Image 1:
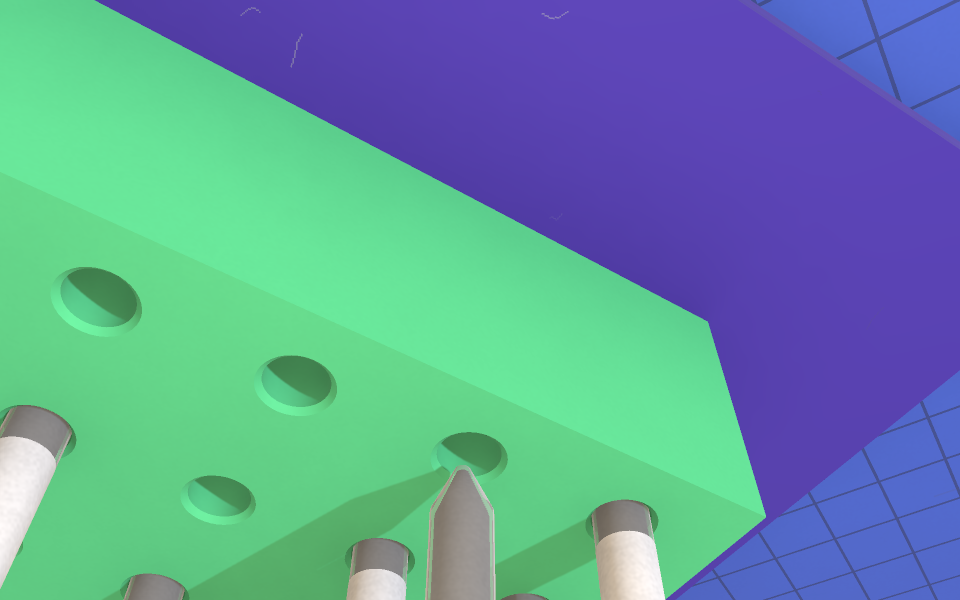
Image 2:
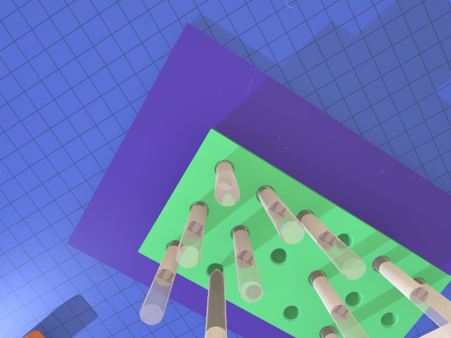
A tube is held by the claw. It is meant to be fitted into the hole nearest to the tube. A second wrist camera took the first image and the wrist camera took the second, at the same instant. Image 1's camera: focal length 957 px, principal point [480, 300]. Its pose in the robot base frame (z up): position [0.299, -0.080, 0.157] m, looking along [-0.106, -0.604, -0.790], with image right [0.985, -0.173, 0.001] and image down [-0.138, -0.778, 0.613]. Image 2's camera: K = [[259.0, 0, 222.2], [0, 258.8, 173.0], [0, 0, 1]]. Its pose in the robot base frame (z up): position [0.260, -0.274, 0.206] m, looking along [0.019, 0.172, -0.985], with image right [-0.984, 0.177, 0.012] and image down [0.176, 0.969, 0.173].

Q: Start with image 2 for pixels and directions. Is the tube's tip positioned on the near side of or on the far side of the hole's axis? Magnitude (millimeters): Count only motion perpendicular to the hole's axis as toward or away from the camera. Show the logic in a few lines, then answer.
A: Image 2: leading end at [217, 270], hole at [215, 271]
Image 1: leading end at [462, 470], hole at [469, 459]
Let g be the gap along the axis, d the offset away from image 2's camera, and s the offset to the right in image 2
s ≈ 0.9 mm
In image 2 it looks -0.5 mm out along the axis: 0.51 g + 0.86 d = -0.5
In image 1 it looks 1.6 mm out along the axis: 0.73 g - 0.68 d - 0.01 s = 1.6
Solving: g = 1.1 mm, d = -1.2 mm
Answer: Near side, 1.2 mm

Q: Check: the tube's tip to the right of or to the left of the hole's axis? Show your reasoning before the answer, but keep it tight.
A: Leading end at [217, 270], hole at [215, 271]
Gap along the axis ≈ 1.1 mm
Pushed straight in, it lands at [217, 269]
Its miss has a component of 1.5 px right
Scale that way ≈ 1.6 px/mm
Offset = 1.5 / 1.6 = 0.9 mm
Answer: Right
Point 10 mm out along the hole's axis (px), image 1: [468, 511]
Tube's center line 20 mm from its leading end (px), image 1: [460, 580]
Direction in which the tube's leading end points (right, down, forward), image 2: [-0.01, -0.17, 0.98]
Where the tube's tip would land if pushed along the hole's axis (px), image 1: [462, 464]
